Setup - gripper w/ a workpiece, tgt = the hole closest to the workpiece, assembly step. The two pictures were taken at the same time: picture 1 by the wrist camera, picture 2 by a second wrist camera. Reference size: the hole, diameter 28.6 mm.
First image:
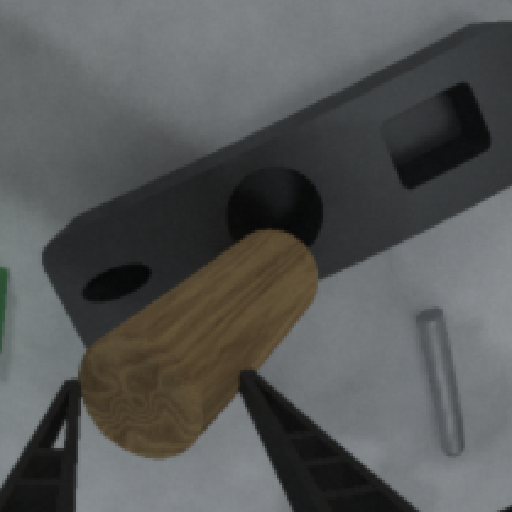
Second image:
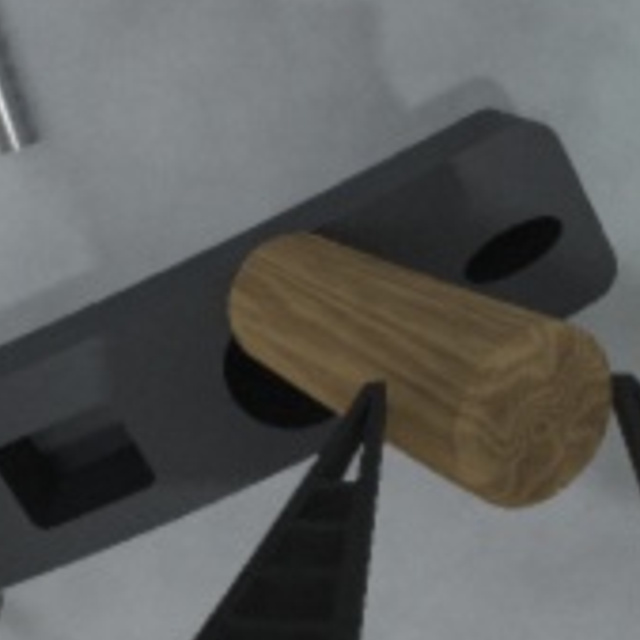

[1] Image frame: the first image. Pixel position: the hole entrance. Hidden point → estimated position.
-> (275, 215)
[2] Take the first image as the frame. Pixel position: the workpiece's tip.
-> (274, 274)
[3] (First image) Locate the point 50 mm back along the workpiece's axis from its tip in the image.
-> (199, 344)
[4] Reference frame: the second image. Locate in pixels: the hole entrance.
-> (292, 367)
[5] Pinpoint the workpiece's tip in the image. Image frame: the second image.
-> (289, 298)
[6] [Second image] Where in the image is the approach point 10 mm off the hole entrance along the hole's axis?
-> (297, 384)
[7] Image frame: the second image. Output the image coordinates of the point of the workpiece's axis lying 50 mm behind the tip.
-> (430, 368)
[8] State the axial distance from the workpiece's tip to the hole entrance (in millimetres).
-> 4 mm
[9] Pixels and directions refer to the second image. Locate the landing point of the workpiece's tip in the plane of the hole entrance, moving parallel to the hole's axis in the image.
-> (287, 293)
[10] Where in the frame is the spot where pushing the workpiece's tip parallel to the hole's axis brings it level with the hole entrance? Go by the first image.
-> (274, 268)
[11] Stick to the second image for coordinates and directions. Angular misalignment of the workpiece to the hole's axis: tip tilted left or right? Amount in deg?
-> Left, 20°
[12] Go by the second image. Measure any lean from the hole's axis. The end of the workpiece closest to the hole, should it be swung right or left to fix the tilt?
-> It should be swung right.
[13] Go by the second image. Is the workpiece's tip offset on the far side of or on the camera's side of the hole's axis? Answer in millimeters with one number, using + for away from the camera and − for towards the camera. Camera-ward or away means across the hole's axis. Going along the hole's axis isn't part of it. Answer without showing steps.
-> -16
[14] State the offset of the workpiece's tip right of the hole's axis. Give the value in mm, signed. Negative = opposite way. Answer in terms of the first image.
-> -2
